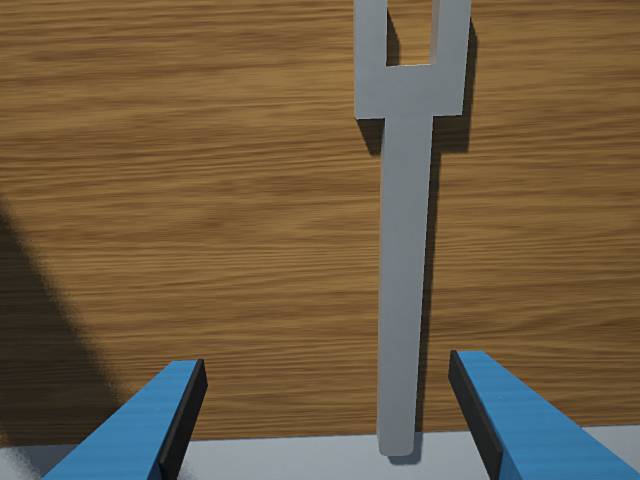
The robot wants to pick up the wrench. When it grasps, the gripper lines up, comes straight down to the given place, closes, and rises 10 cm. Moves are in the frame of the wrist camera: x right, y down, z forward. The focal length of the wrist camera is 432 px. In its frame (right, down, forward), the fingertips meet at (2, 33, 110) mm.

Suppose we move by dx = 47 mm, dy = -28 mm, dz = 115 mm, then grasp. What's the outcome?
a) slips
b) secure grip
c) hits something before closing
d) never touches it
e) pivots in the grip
b
